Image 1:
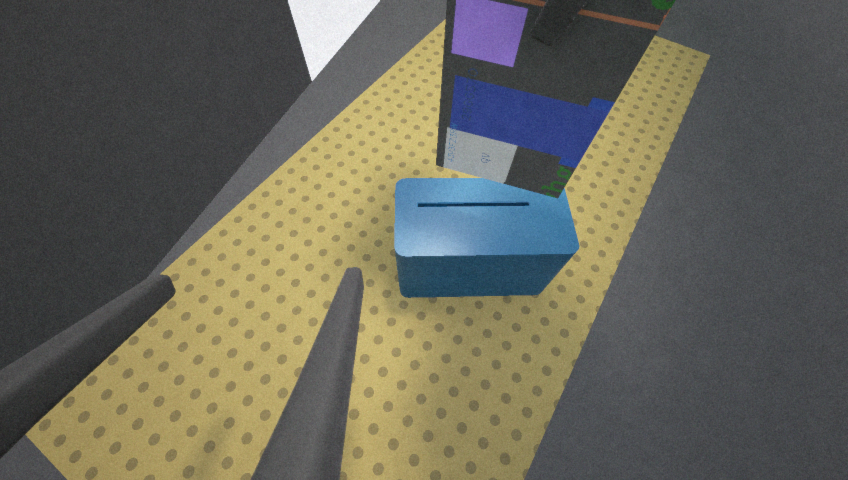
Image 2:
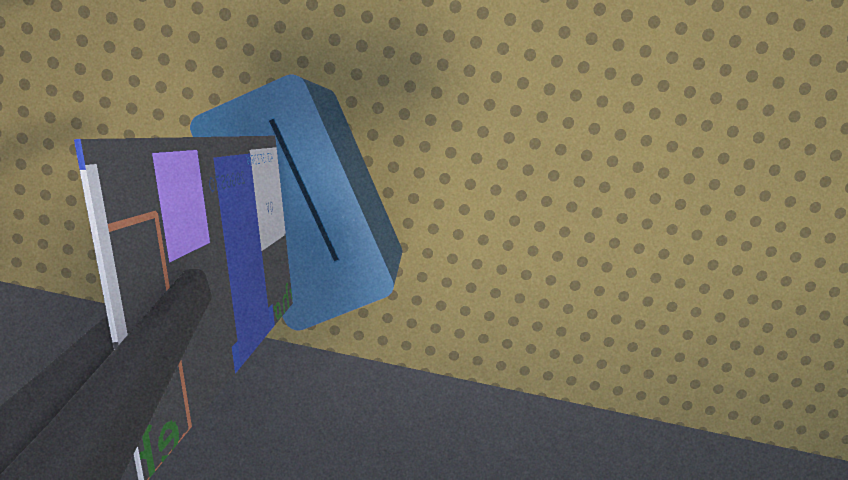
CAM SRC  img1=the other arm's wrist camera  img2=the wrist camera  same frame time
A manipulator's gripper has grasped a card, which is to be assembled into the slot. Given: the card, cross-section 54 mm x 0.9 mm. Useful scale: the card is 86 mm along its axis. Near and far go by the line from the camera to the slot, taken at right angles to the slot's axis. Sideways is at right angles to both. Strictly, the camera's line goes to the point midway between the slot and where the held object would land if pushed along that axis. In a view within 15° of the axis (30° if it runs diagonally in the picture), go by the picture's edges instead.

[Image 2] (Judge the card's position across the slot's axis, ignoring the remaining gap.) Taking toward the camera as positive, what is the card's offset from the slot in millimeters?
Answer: -4.4 mm
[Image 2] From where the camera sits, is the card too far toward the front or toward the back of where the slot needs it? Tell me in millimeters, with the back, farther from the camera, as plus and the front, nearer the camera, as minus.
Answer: +4.4 mm
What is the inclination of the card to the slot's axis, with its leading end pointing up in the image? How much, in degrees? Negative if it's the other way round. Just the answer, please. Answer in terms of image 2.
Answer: 0.0
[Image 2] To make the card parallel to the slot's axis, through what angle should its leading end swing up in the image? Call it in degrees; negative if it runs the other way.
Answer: 0.0
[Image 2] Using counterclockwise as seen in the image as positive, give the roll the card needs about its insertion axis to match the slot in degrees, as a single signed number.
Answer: 19.9
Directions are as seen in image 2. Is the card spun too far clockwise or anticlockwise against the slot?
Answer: clockwise
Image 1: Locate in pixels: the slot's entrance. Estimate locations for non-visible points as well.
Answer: [473, 204]
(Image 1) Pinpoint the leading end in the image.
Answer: [495, 181]
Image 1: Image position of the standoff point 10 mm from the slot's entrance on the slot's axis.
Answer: [476, 191]
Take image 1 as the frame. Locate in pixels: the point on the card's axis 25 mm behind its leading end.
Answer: [509, 137]
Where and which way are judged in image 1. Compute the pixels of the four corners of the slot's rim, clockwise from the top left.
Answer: [418, 203], [527, 202], [528, 205], [419, 206]
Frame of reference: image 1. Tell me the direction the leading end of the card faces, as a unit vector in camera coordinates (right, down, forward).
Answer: [-0.03, 0.46, 0.89]
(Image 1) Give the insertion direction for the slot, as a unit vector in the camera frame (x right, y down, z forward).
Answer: [-0.03, 0.46, 0.89]
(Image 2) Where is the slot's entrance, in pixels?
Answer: [304, 192]
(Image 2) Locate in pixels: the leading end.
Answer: [283, 222]
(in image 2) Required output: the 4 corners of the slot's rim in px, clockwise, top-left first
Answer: [268, 122], [273, 119], [337, 258], [333, 260]
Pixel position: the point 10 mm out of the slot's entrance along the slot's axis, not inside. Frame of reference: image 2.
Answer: [296, 195]
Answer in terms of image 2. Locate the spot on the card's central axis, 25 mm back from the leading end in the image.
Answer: [255, 238]
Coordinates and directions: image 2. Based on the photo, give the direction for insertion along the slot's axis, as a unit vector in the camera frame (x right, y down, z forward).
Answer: [0.02, -0.21, 0.98]
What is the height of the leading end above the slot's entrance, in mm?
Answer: 22.7
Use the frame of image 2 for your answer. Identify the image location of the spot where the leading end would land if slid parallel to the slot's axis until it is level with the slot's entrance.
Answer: [301, 211]
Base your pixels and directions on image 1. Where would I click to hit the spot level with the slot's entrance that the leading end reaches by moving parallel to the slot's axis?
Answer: [486, 210]
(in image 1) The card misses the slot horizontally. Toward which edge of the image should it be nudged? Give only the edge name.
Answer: left
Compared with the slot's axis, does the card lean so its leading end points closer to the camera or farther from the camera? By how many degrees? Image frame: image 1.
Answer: 0.0 degrees
